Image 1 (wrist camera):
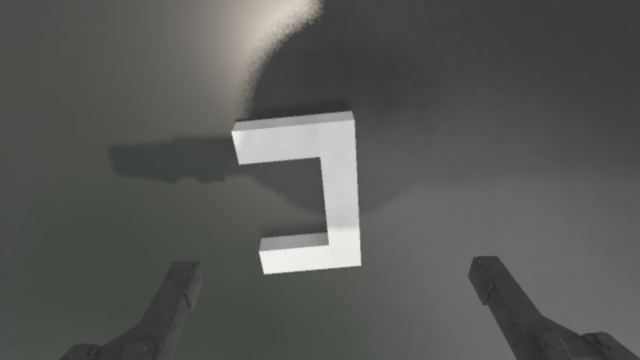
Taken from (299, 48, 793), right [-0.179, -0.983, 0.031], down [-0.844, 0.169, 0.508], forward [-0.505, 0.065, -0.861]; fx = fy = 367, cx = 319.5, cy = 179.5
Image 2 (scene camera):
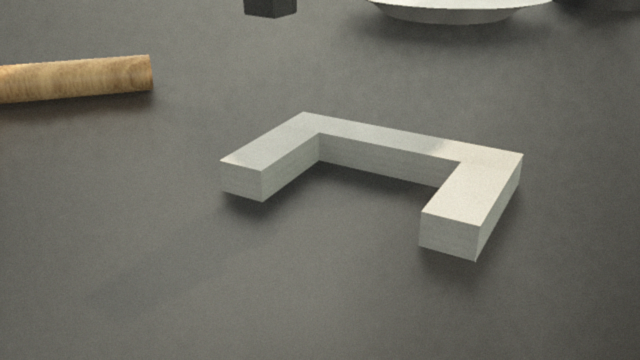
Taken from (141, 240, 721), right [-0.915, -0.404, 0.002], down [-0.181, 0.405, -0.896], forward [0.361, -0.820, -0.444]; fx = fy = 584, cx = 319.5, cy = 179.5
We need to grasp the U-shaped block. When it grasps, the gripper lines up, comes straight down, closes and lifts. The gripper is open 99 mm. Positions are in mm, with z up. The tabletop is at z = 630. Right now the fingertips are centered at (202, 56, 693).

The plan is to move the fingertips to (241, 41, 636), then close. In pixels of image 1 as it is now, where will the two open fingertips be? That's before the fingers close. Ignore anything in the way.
(236, 108) and (457, 108)

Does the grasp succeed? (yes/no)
no
